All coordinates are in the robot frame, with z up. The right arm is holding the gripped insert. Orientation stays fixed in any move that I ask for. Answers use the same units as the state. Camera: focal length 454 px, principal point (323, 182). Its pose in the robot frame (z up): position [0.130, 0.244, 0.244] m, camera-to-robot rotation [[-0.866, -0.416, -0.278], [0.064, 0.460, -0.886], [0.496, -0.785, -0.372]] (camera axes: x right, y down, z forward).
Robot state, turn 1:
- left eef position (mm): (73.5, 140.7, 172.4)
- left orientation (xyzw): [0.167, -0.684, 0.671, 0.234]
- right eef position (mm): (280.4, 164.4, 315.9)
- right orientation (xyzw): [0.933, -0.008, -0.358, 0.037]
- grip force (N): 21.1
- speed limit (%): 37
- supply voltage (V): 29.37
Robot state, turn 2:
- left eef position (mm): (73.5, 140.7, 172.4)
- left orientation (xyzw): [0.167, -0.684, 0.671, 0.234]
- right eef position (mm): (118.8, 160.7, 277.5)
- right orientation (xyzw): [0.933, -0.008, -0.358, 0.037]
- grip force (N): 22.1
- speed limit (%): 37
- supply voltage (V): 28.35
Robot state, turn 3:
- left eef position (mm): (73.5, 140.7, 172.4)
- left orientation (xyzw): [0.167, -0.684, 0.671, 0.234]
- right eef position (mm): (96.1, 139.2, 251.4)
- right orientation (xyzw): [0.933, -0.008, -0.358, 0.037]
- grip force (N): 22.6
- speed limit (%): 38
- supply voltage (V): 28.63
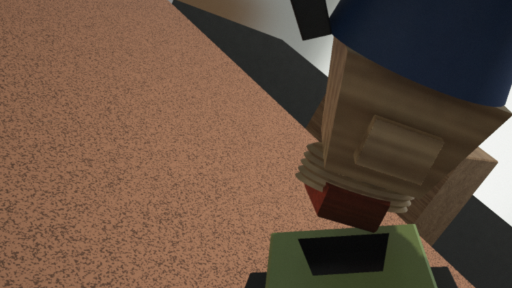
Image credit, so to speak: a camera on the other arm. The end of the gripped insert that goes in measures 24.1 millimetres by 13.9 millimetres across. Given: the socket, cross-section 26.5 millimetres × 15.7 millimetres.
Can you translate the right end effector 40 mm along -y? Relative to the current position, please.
(0.0, -40.0, 0.0)
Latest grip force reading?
22.6 N
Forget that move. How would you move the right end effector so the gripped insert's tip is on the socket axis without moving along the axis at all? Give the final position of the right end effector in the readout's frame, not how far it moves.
(96.3, 146.1, 250.7)
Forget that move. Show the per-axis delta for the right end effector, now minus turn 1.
(-184.3, -25.2, -64.5)
